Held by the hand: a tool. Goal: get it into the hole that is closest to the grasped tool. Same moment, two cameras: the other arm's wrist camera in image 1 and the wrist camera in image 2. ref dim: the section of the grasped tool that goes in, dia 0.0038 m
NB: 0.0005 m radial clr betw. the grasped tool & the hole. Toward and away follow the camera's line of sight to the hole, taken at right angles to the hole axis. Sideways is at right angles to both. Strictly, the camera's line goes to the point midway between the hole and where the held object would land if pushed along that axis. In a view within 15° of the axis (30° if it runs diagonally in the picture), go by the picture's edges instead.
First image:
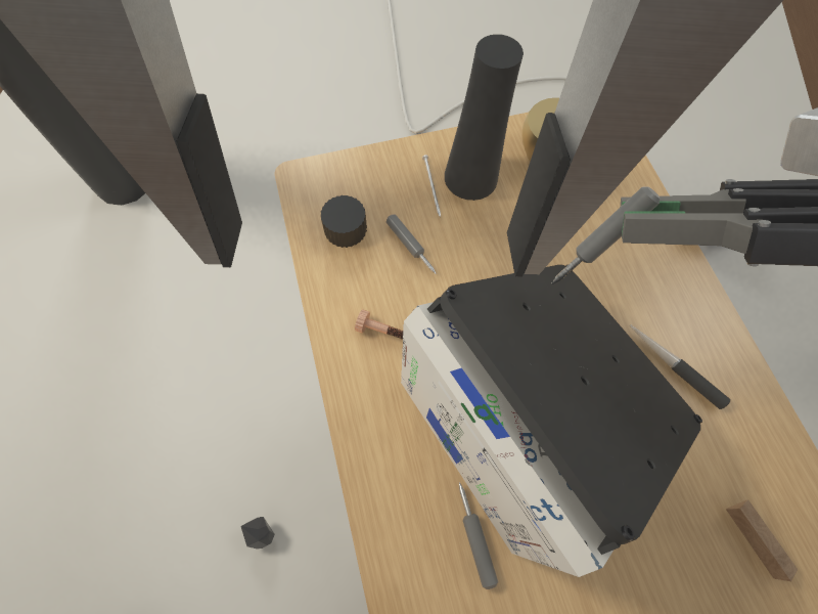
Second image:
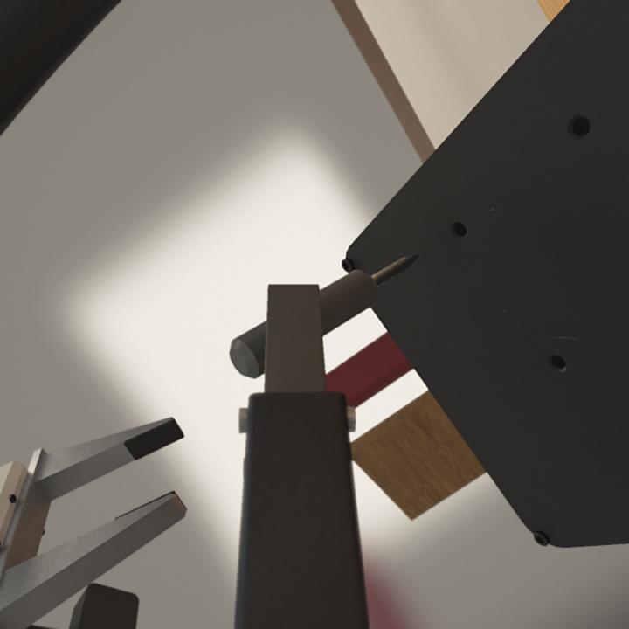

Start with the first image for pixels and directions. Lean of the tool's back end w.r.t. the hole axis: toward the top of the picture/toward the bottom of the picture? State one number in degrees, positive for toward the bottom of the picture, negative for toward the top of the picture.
0
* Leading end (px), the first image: [551, 284]
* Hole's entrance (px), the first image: [526, 306]
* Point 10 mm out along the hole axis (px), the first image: [537, 296]
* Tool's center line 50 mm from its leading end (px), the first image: [619, 223]
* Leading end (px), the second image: [418, 255]
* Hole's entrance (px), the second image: [458, 230]
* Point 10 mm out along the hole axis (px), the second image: [440, 241]
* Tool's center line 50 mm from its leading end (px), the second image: [301, 324]
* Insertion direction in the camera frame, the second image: [0.73, -0.44, 0.52]
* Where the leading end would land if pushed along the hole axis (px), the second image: [459, 230]
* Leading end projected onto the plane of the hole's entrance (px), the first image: [526, 306]
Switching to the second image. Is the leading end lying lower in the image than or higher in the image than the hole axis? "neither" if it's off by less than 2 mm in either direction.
neither
